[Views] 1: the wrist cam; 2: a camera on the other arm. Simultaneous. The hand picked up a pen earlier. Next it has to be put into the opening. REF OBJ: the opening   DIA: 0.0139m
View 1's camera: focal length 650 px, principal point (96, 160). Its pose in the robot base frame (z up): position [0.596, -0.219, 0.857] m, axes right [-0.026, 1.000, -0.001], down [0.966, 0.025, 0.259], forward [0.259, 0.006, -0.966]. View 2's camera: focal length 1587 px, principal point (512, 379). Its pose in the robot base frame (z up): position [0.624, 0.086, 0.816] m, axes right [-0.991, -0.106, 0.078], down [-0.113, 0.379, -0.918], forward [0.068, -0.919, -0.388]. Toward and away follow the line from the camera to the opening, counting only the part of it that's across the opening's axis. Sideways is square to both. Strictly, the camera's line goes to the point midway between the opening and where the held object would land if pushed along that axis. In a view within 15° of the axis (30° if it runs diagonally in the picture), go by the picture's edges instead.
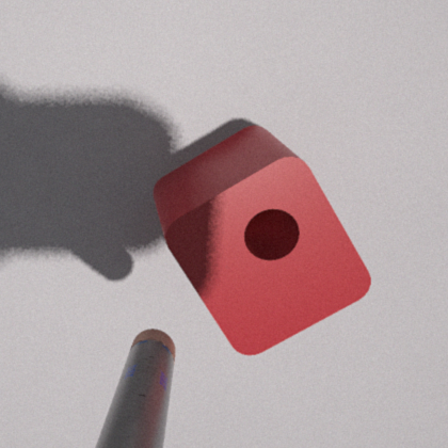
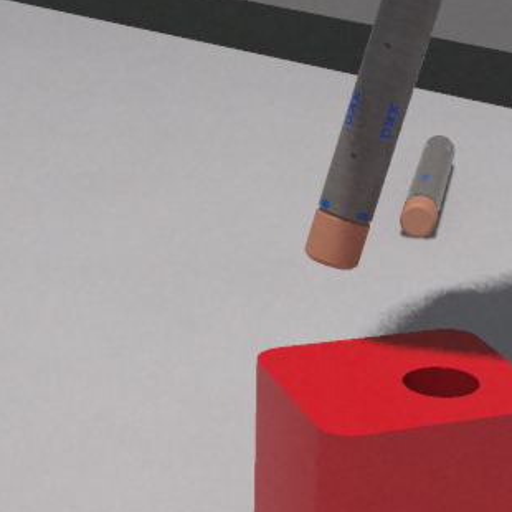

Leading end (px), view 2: (329, 261)
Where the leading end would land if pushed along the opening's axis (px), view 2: (327, 310)

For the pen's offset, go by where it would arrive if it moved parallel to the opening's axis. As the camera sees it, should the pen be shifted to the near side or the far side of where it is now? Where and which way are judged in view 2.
the near side

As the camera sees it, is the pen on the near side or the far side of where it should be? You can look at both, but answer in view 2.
the far side
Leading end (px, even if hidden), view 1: (153, 349)

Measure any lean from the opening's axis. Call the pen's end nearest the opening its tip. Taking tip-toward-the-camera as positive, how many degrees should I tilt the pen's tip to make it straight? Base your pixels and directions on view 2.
-8 degrees

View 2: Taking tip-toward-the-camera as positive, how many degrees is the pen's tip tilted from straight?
8 degrees
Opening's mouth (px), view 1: (271, 235)
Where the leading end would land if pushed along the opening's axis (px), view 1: (150, 328)

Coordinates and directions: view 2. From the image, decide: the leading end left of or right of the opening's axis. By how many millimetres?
22 mm left

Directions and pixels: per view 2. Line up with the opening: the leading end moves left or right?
Right
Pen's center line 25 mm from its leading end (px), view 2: (368, 139)
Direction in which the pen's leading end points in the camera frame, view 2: [-0.32, 0.92, 0.23]

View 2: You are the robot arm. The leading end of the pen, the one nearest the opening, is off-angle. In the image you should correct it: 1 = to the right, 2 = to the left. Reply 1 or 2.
1

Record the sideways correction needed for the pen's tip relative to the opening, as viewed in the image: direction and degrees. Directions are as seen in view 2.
Right, 15°
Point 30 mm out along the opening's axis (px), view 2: (451, 221)
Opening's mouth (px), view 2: (441, 382)
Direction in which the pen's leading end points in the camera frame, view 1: [0.16, -0.02, 0.99]
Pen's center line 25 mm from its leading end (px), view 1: (144, 386)
